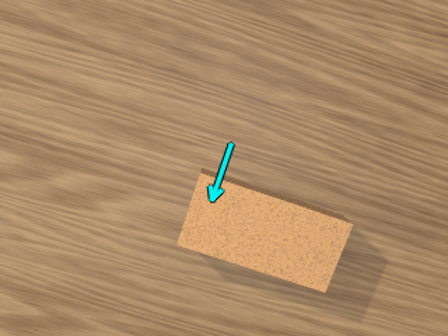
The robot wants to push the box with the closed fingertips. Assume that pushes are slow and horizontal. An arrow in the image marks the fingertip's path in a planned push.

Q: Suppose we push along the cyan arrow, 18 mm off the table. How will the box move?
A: It slides, and turns counterclockwise by about 20° (seen from above).
